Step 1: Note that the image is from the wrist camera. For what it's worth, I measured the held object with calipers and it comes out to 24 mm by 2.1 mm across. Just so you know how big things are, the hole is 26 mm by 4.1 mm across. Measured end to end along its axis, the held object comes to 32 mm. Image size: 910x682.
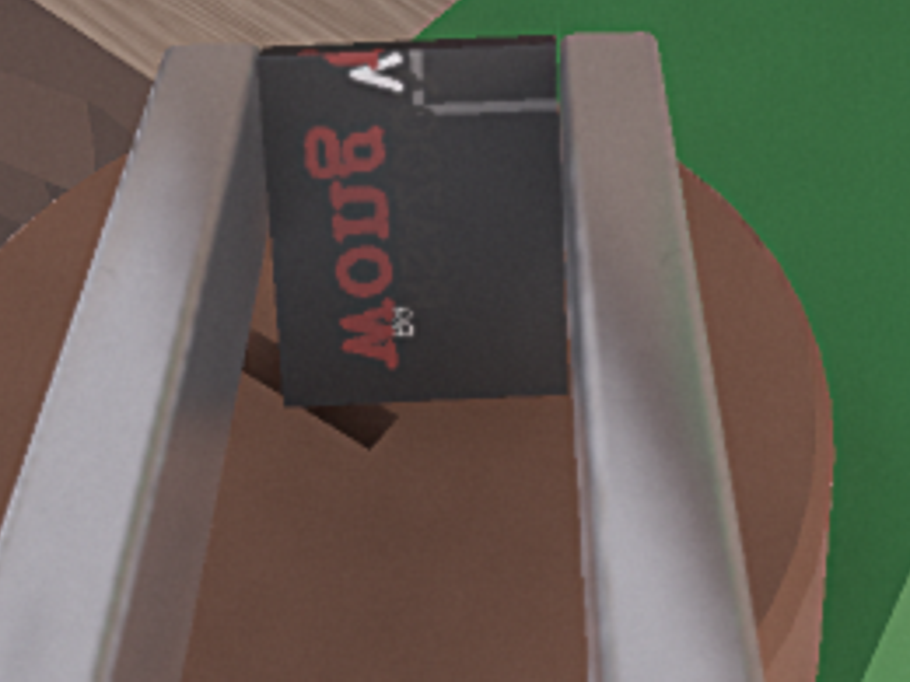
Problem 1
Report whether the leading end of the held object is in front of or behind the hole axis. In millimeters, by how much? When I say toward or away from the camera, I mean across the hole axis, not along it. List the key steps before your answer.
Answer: Leading end at [427, 394], hole at [275, 366]
Gap along the axis ≈ 6.7 mm
Pushed straight in, it lands at [430, 452]
Its miss has a component of 110.0 px toward the viewer
Scale that way ≈ 9.37 px/mm
Offset = 110.0 / 9.37 = 11.7 mm
Answer: In front, 11.7 mm

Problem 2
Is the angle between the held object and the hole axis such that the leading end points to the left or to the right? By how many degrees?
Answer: Left, 1°

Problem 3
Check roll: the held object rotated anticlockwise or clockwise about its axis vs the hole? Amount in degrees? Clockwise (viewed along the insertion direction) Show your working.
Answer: Across its leading end, its midline runs from [285, 400] to [568, 387]
Matched to the hole, that would run from [321, 344] to [544, 449]
So it's rolled about 35° anticlockwise
Answer: Anticlockwise, 35°

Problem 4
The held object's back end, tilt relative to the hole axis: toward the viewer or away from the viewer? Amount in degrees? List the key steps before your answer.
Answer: Leading end at [427, 394]
30 mm back along its center line: [408, 68]
If it were straight, that would be at [411, 104]
The difference has a component of 40.4 px away from the viewer
At about 8.09 px/mm, that's 40.4 / 8.09 = 5.0 mm
Its back end leans asin(5.0 / 30) = 10° that way, so its leading end points toward the viewer
Answer: Away, 10°
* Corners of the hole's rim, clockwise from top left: [160, 320], [192, 292], [399, 416], [370, 450]
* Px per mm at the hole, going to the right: 11.1
